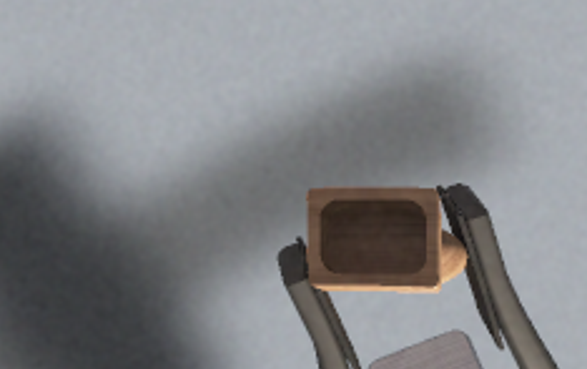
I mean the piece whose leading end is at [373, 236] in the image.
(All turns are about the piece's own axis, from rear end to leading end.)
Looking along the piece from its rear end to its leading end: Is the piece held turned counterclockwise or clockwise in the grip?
Counterclockwise

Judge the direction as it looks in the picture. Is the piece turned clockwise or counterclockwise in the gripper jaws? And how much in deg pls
Clockwise, 22 degrees

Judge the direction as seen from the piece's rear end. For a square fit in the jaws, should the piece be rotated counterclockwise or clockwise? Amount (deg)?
Clockwise, 22 degrees

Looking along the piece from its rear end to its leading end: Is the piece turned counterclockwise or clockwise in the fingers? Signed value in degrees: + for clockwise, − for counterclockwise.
-22
